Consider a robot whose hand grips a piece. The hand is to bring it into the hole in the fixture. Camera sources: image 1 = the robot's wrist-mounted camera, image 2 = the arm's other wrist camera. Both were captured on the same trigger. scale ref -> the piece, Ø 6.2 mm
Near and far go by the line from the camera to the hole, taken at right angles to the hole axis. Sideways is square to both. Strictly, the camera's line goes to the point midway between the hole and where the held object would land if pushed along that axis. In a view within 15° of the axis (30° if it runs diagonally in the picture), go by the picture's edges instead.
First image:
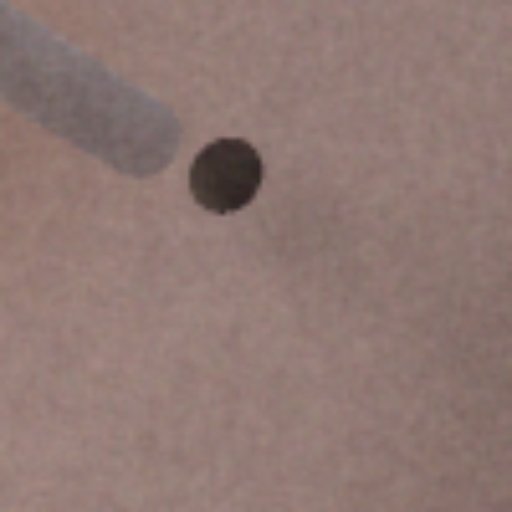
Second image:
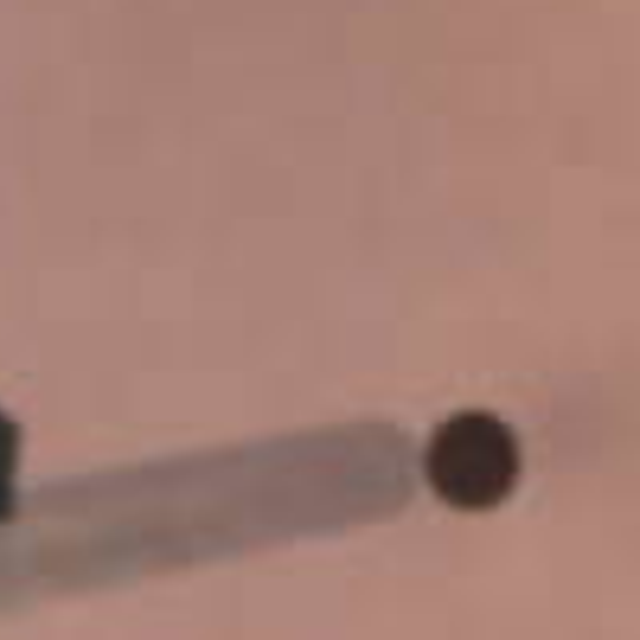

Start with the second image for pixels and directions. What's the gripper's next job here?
Shift the piece 0.9 mm toward the bottom of the picture. Then guide it straight in.
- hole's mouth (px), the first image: (225, 175)
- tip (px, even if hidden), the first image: (147, 141)
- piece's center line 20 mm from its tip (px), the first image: (37, 73)
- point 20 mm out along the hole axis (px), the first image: (125, 114)
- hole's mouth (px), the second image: (472, 461)
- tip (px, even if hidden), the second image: (377, 467)
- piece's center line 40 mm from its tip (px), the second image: (57, 540)
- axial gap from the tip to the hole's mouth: 15.4 mm
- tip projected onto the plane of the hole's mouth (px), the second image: (475, 445)
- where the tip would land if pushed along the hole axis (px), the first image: (223, 186)
